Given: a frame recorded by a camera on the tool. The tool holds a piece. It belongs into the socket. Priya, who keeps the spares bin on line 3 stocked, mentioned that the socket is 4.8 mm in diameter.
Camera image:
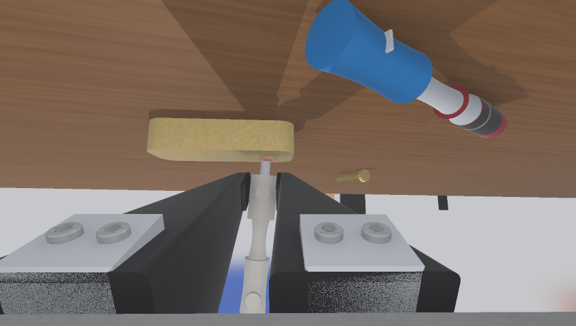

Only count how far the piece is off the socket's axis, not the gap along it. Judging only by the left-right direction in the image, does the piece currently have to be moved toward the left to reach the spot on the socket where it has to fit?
No

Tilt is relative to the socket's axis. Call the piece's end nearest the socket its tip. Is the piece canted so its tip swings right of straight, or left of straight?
Right
